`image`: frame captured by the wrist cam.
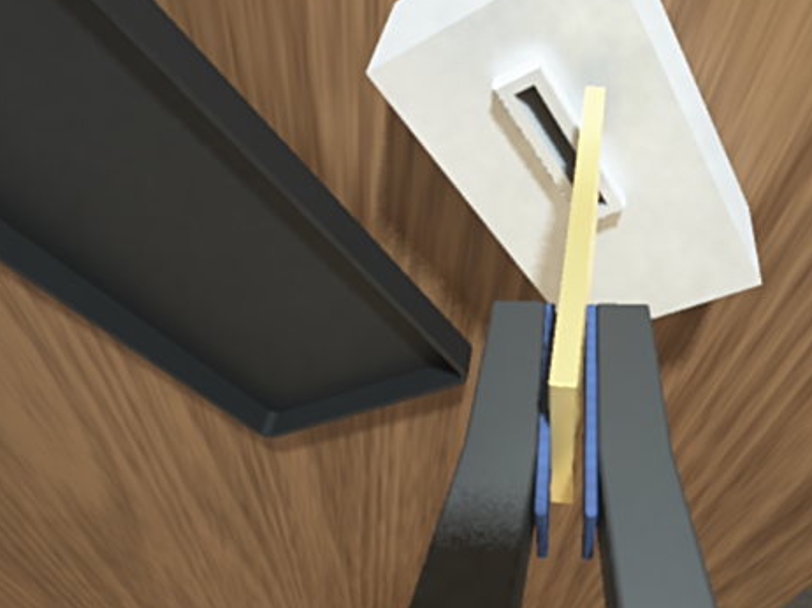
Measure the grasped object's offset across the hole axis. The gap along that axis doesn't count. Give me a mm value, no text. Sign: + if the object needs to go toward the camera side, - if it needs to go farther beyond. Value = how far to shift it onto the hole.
-2.4
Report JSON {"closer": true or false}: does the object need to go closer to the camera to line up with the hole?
{"closer": false}
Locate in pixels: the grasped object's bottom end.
(591, 158)
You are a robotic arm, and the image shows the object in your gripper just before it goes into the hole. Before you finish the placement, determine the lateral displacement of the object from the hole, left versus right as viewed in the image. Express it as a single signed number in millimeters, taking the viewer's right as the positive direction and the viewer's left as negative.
+6.3 mm
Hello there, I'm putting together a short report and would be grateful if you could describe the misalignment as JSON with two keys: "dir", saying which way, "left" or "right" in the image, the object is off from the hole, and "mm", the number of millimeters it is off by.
{"dir": "right", "mm": 6.3}
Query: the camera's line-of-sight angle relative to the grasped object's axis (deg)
35
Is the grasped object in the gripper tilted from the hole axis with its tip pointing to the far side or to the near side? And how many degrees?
1° to the far side
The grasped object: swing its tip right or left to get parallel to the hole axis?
Left
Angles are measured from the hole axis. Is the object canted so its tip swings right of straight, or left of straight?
Right
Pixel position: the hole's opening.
(563, 153)
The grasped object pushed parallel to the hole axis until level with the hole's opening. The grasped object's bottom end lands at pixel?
(592, 145)
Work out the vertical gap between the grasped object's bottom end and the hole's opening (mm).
4.7
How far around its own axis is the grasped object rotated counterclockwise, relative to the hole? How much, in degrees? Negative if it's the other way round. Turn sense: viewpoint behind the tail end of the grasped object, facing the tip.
-29
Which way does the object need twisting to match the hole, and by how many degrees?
Counterclockwise, 29°
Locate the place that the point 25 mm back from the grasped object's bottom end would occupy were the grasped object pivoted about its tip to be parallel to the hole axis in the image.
(588, 234)
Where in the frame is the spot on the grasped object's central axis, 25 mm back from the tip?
(584, 233)
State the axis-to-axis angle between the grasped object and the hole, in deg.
2
